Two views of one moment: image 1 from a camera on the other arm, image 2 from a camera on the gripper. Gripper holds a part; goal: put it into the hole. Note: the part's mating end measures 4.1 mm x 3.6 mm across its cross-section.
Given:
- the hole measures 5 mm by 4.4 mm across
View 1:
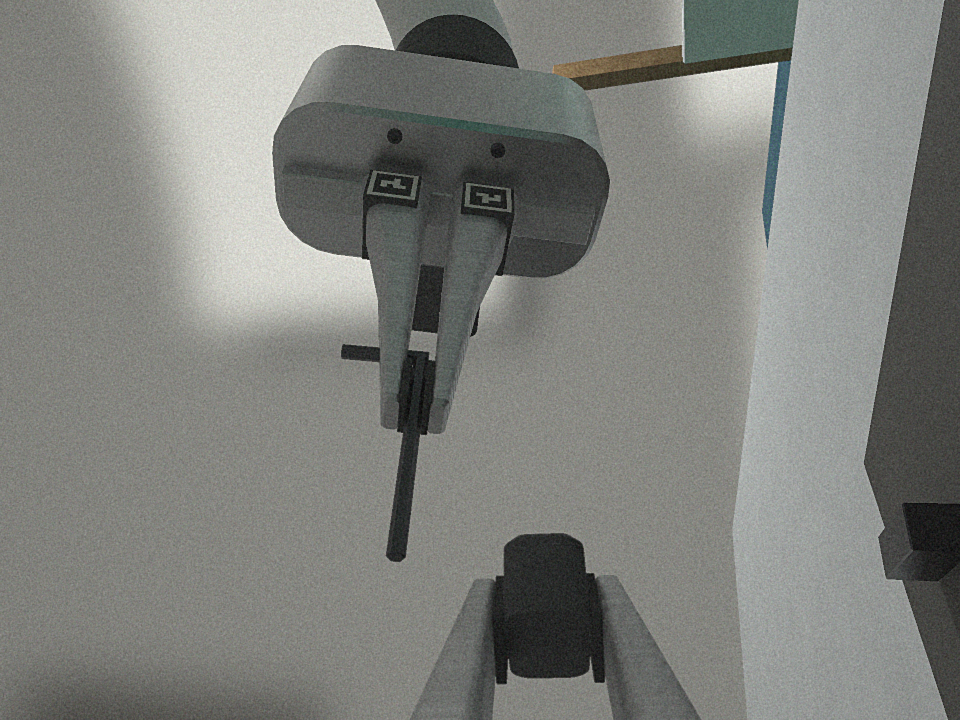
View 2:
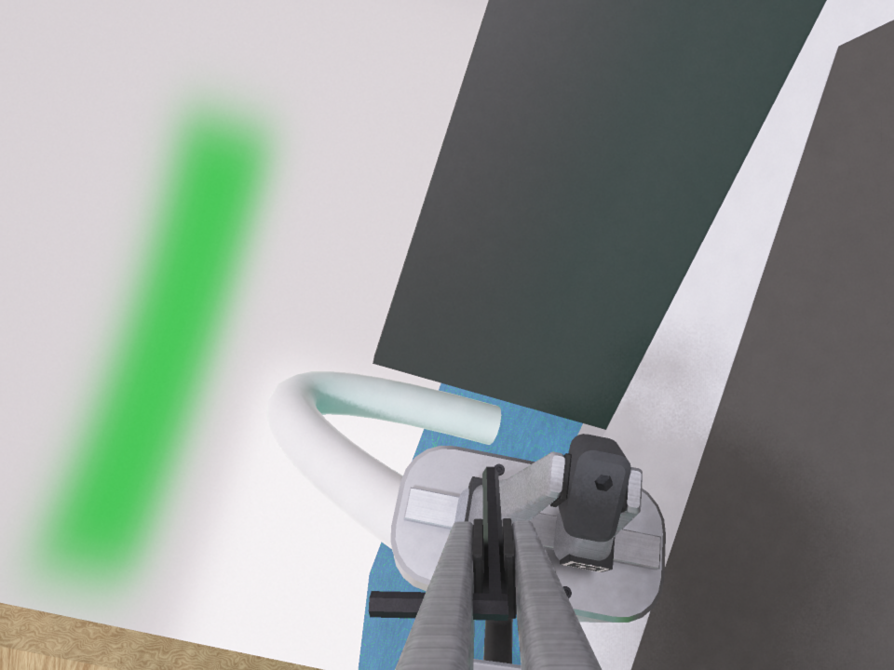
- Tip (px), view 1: x=395, y=557
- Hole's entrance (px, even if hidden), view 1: x=546, y=578
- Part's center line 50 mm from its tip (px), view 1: x=417, y=384
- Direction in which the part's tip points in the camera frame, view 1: [-0.02, 0.68, -0.74]
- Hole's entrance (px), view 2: x=603, y=483
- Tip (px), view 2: x=490, y=472
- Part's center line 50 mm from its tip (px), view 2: x=494, y=575
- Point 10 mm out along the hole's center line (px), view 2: x=611, y=498
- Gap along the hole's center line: 4.6 mm
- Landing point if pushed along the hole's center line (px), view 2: x=490, y=466
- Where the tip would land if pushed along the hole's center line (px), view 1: x=392, y=578
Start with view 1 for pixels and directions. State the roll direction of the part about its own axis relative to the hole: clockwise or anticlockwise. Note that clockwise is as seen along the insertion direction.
Anticlockwise
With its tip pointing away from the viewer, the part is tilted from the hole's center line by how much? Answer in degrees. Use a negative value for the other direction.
0
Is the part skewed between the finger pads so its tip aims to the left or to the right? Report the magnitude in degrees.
0°
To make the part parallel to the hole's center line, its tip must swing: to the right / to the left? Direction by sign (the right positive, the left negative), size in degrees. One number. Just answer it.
0
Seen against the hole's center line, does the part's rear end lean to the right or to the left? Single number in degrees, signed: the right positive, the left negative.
0
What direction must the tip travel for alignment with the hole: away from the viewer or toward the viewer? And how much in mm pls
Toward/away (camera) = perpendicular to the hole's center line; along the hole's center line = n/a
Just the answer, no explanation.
Toward, 2.1 mm
